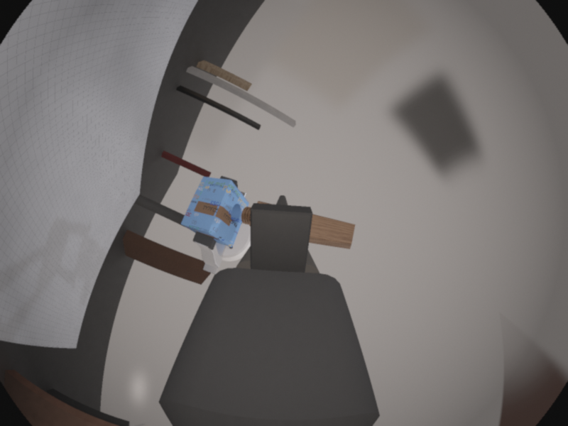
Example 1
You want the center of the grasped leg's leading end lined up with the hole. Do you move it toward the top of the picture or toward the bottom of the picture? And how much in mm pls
0.0 mm

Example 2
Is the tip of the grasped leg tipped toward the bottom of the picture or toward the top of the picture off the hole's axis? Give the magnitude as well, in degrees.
0°

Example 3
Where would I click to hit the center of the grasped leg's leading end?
[245, 215]

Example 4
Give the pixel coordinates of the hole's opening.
[237, 213]

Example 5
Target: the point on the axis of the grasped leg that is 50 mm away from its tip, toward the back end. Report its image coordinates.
[298, 226]

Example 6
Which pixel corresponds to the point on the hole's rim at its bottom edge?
[235, 222]

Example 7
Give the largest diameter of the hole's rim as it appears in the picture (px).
19 px

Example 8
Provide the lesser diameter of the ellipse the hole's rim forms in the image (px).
10 px

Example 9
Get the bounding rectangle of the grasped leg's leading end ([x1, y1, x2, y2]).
[241, 207, 249, 223]

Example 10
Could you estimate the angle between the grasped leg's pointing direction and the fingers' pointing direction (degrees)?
70°

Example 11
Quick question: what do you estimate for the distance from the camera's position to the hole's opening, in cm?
18.8 cm

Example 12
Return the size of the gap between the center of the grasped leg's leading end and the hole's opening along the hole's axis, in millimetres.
8.8 mm

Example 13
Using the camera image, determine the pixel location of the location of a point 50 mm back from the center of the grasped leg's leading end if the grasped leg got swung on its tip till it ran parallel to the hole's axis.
[298, 226]

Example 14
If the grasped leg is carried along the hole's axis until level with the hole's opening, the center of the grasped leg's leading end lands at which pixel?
[237, 213]
